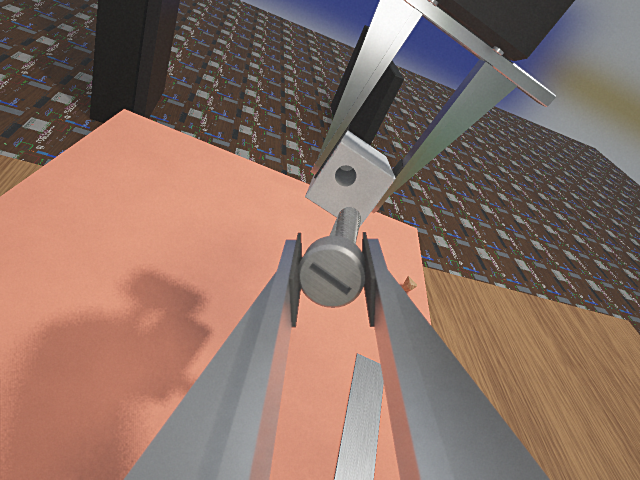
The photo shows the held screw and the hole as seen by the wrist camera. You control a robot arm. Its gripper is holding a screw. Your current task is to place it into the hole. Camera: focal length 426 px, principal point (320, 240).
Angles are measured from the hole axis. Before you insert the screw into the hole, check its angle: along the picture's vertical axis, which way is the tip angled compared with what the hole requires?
Down
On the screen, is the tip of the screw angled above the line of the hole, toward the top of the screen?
No
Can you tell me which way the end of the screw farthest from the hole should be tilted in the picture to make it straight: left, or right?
Right
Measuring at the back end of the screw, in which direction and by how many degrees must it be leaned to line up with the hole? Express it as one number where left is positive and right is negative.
-4°
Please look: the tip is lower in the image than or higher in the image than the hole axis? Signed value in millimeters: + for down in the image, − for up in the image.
10.6
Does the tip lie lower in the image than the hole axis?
yes
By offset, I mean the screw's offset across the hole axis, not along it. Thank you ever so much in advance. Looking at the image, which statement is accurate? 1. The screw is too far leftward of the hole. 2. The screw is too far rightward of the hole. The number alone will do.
2
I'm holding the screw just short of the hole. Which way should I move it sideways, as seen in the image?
Left.
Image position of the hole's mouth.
(345, 175)
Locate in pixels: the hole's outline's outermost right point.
(356, 176)
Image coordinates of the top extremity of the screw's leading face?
(349, 206)
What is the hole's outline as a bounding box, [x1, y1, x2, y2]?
[334, 165, 356, 186]
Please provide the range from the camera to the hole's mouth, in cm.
21.1 cm
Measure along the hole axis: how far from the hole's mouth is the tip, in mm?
Hard to tell from nearly end-on: probably 16 to 38 mm. A side view would settle it.
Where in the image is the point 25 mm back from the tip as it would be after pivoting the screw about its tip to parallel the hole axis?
(348, 238)
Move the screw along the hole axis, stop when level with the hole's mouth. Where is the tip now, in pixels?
(350, 197)
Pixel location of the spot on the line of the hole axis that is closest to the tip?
(344, 193)
